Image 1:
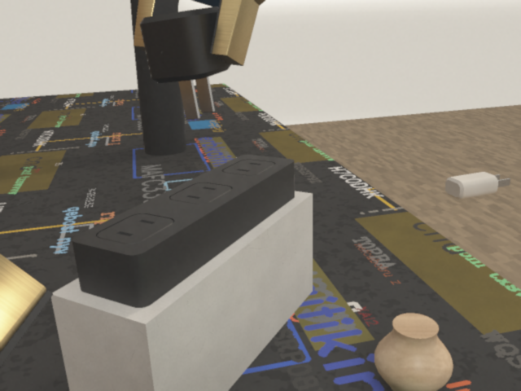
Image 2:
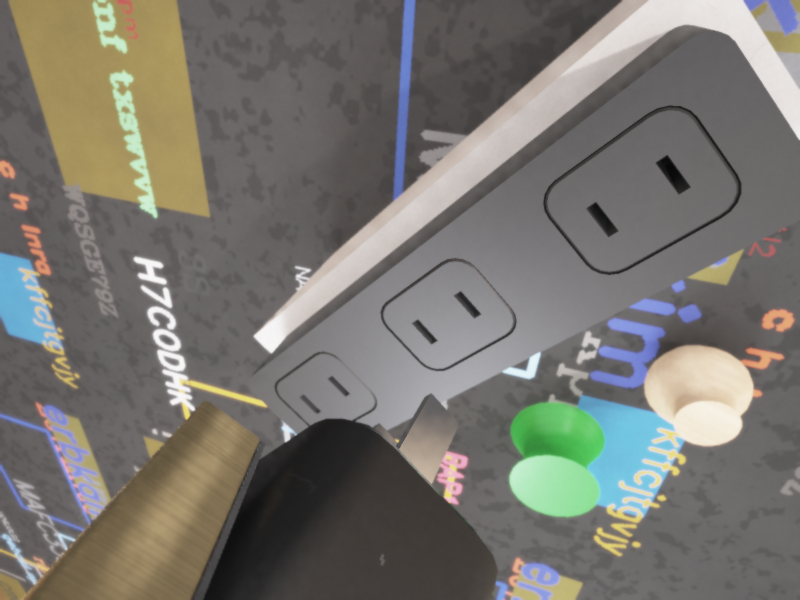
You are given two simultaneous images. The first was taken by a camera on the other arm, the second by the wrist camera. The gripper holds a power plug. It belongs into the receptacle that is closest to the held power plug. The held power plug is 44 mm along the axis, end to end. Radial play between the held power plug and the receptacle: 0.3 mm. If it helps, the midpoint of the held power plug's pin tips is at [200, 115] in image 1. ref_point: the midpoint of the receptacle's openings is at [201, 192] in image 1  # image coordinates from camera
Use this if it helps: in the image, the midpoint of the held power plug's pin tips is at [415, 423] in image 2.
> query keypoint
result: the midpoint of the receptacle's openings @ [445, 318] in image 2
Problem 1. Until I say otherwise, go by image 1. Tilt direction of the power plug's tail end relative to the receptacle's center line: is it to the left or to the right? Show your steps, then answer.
Tip at [200, 115]
30 mm back along its center line: [187, 45]
If it were straight, that would be at [195, 45]
The difference has a component of 7.8 px to the left
At about 2.39 px/mm, that's 7.8 / 2.39 = 3.3 mm
Its tail end leans asin(3.3 / 30) = 6° that way, so its tip points to the right
Final answer: Left

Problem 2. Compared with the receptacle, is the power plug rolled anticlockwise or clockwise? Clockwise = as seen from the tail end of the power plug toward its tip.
Anticlockwise

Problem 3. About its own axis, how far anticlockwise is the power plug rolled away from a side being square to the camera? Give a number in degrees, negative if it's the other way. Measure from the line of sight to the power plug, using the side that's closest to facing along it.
-34

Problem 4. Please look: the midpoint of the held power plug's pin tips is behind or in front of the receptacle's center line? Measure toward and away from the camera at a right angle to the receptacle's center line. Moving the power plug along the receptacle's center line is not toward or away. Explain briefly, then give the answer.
Image 1: tip at [200, 115], receptacle at [201, 192]
Image 2: tip at [415, 423], receptacle at [445, 318]
Let g be the gap along the axis, d the offset away from image 1's camera, and s the offset to the right in image 1
s ≈ 2.4 mm
In image 1 it looks 33.8 mm out along the axis: 0.95 g + 0.32 d = 33.8
In image 2 it looks 16.9 mm out along the axis: 0.57 g - 0.81 d - 0.09 s = 16.9
Solving: g = 34.5 mm, d = 3.2 mm
Final answer: Behind
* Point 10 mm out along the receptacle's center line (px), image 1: [199, 171]
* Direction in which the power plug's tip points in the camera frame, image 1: [0.14, 0.93, 0.34]
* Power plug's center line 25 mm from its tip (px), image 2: [335, 564]
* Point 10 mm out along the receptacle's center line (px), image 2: [434, 345]
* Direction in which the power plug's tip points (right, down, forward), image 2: [0.40, -0.46, 0.79]
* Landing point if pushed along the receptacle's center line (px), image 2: [459, 310]
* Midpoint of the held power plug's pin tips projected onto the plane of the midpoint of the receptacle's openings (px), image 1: [206, 189]

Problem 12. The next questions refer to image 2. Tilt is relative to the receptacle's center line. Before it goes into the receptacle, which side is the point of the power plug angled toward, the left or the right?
It's angled toward the right.

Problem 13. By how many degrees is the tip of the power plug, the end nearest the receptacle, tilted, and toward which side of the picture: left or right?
6° to the right
